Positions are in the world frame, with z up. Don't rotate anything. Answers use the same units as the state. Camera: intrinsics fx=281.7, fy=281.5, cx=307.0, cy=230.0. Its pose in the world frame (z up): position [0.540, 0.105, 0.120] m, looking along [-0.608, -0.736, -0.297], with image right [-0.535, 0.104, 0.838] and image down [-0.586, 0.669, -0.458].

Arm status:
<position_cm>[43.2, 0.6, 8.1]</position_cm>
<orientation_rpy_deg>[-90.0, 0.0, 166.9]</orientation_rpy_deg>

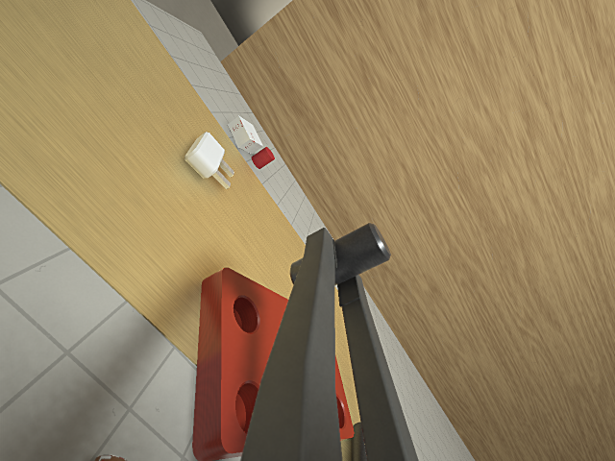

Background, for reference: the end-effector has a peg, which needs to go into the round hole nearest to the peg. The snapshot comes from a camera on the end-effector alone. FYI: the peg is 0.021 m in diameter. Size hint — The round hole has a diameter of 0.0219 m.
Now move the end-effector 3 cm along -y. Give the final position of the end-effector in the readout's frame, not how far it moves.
[43.2, -2.4, 8.1]
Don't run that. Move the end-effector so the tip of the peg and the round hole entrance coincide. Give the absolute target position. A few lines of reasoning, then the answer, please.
Now at [43.2, 0.6, 8.1]
Move by [-0.5, 0.1, -4.1]
x: 43.2 - 0.5 = 42.7
y: 0.6 + 0.1 = 0.7
z: 8.1 - 4.1 = 4.0
=> [42.7, 0.7, 4.0]
